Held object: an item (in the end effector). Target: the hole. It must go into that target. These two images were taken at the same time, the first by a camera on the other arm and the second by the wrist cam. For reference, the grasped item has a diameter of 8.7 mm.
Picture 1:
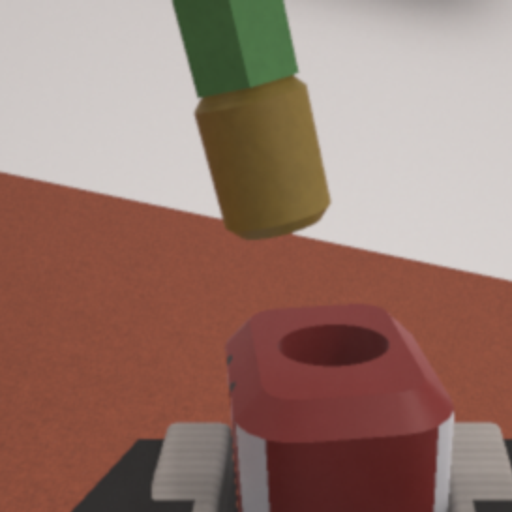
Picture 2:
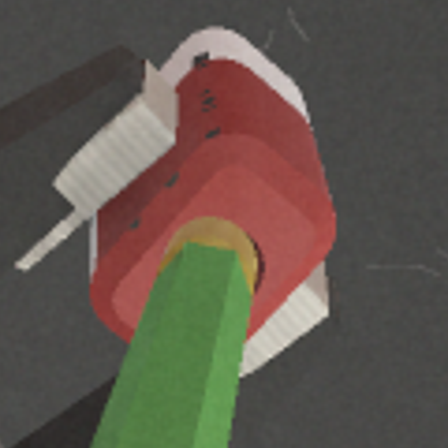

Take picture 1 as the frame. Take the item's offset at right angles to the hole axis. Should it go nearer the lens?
Yes
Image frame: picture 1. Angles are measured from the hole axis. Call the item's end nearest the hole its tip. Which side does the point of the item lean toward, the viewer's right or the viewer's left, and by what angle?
The viewer's right, 11.4°
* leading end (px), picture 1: x=280, y=226
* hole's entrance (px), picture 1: x=333, y=344
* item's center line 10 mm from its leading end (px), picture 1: x=248, y=92
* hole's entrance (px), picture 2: x=217, y=268
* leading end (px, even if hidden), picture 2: x=211, y=262
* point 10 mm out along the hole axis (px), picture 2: x=222, y=310
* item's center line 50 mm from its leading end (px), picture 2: x=166, y=423
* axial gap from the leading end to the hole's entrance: 9 mm
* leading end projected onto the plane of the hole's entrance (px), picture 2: x=206, y=225
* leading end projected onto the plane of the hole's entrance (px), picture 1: x=285, y=335
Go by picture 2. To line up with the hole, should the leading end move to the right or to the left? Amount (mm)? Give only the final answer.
right, 1 mm
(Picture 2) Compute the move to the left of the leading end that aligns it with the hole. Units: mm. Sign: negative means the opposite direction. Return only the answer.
-1
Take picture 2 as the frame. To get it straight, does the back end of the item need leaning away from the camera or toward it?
Away from the camera
